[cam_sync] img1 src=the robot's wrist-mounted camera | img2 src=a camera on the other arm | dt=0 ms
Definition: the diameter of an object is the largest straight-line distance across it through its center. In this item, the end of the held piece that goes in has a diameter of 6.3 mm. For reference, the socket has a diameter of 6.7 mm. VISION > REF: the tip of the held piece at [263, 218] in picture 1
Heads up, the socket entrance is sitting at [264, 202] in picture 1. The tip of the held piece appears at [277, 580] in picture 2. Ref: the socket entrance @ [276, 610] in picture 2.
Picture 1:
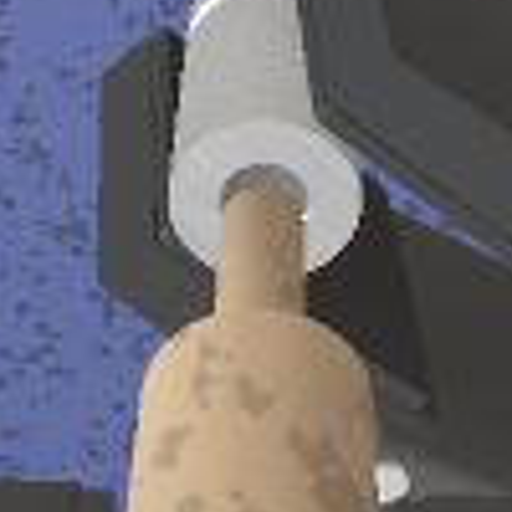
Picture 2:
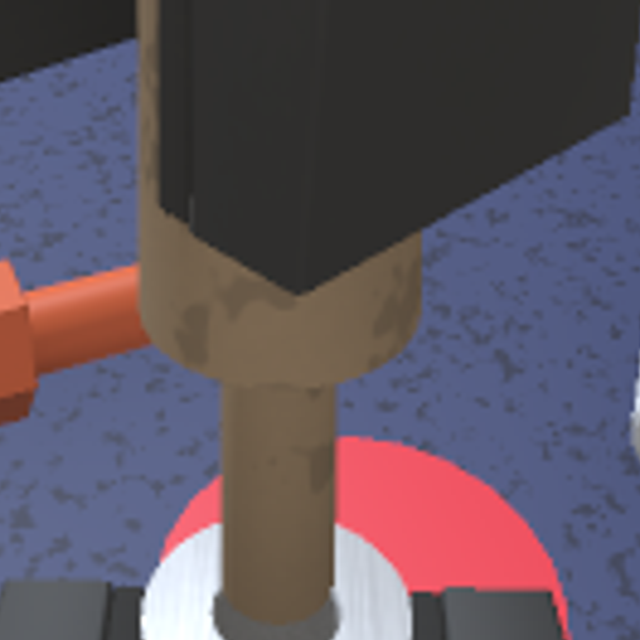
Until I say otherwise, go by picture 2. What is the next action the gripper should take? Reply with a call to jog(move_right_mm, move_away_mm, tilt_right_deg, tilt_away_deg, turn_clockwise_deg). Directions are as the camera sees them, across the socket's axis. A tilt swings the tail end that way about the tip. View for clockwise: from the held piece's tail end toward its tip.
jog(0.0, 0.0, 0, 0, 0)
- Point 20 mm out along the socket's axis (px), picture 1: [256, 425]
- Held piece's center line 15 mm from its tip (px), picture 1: [257, 383]
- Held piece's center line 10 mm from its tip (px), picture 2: [278, 411]
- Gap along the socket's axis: 1.8 mm
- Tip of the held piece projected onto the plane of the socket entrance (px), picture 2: [276, 610]
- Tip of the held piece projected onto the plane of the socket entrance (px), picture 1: [264, 202]
